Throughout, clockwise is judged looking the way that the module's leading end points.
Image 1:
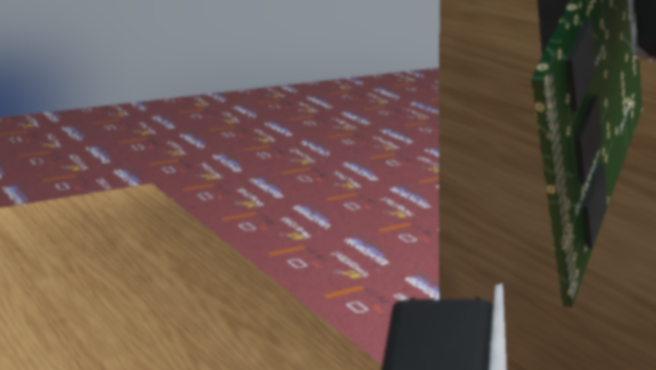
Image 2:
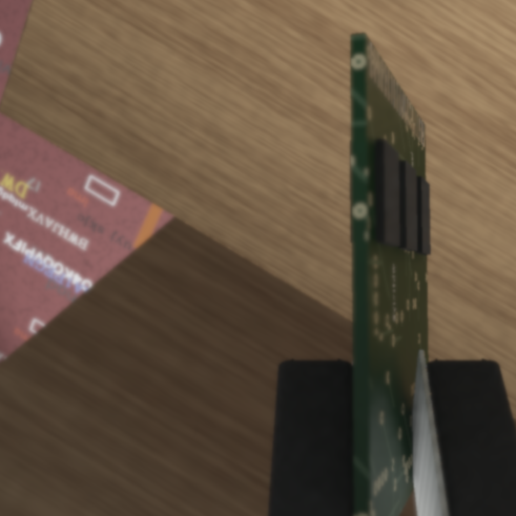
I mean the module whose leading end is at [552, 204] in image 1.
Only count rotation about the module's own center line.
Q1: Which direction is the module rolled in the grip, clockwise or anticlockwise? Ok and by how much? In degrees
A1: 15° anticlockwise
